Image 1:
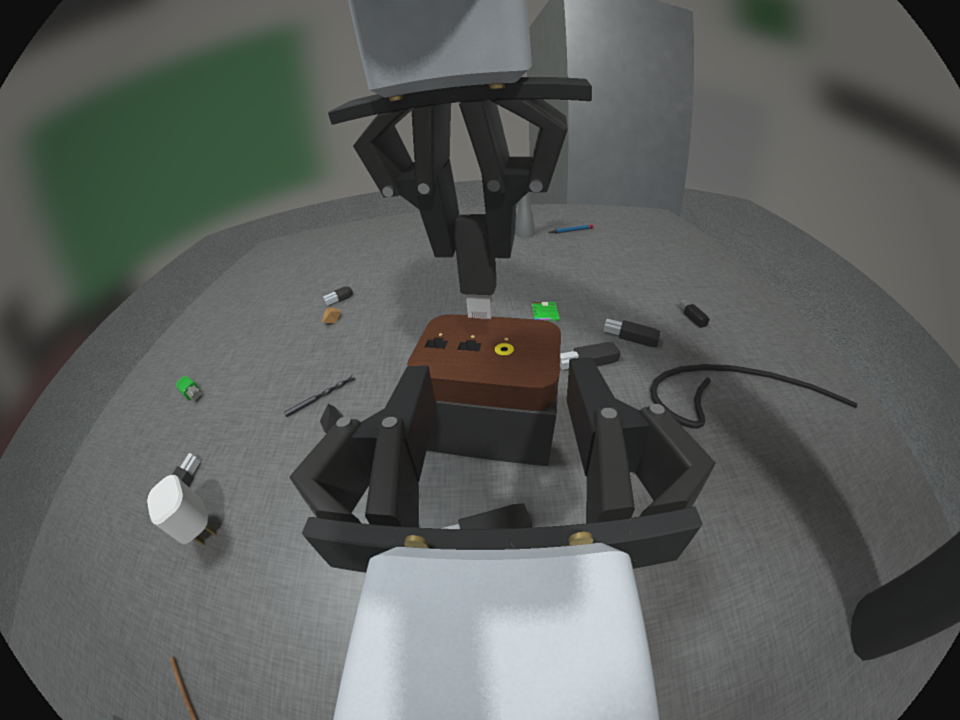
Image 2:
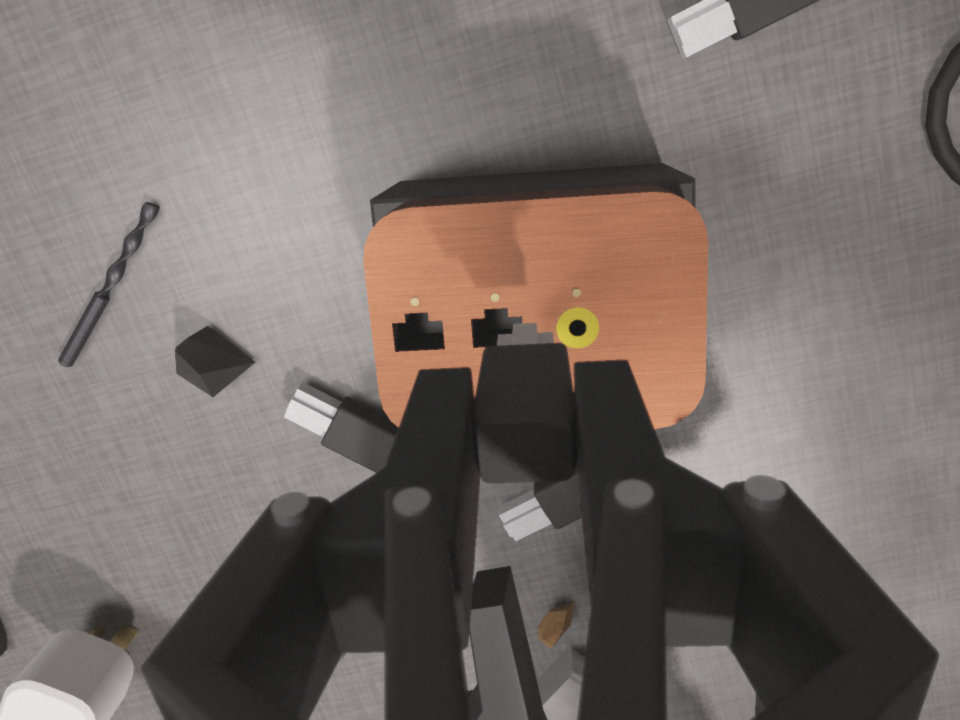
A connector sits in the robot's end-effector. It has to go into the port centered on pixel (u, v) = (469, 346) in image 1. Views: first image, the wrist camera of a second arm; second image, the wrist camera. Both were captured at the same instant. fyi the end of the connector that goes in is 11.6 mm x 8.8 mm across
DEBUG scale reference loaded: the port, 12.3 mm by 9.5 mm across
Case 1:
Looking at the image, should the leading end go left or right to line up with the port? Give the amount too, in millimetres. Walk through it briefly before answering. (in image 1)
Leading end at (480, 314), port at (469, 346)
Gap along the axis ≈ 19.7 mm
Pushed straight in, it lands at (482, 345)
Its miss has a component of 13.5 px right
Scale that way ≈ 1.84 px/mm
Offset = 13.5 / 1.84 = 7.3 mm
Answer: Left, 7.3 mm
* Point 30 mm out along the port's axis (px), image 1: (464, 298)
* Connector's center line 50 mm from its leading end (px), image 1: (473, 220)
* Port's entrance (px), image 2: (497, 332)
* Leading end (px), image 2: (526, 347)
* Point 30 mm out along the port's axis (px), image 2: (491, 374)
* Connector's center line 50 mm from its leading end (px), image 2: (525, 448)
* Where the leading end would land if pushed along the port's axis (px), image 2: (526, 322)
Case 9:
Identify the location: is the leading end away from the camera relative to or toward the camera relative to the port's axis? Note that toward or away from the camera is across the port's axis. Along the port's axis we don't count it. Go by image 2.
Toward
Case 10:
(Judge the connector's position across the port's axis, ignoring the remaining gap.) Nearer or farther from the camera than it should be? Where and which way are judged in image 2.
nearer
